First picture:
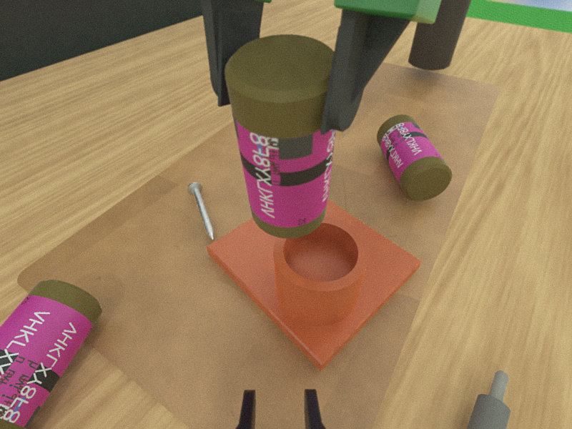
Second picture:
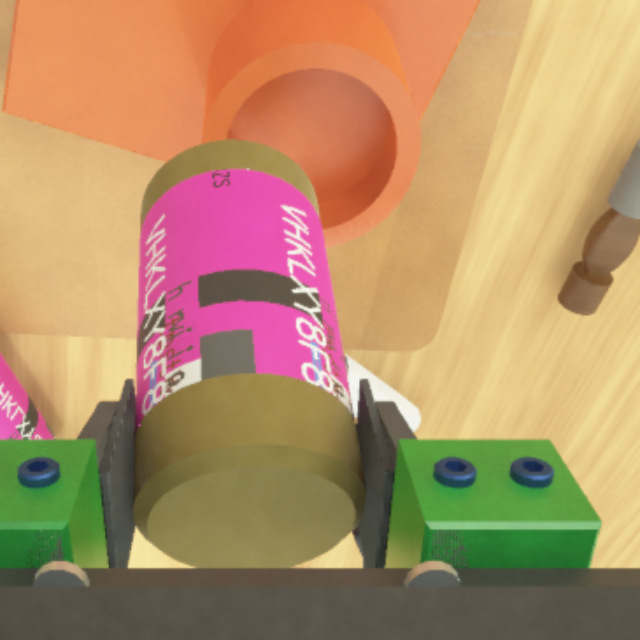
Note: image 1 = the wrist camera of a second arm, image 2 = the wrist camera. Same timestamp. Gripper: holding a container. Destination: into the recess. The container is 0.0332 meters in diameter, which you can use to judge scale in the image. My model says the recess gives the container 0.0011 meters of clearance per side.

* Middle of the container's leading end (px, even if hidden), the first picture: (288, 209)
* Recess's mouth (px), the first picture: (320, 249)
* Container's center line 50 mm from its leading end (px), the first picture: (285, 116)
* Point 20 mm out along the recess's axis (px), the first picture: (323, 220)
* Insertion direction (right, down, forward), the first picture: [0.02, 0.70, 0.71]
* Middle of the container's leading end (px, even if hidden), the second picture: (229, 210)
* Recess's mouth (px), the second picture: (310, 155)
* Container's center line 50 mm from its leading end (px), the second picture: (244, 419)
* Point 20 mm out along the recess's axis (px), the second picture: (316, 206)
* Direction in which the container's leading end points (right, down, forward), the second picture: [-0.06, -0.81, 0.59]
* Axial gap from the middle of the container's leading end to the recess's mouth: 20.1 mm
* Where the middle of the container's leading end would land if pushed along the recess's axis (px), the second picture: (230, 159)
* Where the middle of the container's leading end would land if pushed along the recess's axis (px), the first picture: (289, 238)
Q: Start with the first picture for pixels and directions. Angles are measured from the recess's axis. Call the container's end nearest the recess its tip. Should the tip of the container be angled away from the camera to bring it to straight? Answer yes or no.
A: no
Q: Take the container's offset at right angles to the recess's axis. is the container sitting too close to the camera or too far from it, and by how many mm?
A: too far from the camera, 6.2 mm
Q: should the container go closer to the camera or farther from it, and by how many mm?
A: closer to the camera, 6.2 mm
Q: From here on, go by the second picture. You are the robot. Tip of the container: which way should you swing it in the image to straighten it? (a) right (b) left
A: a
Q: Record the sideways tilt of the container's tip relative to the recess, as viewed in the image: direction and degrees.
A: Left, 3°
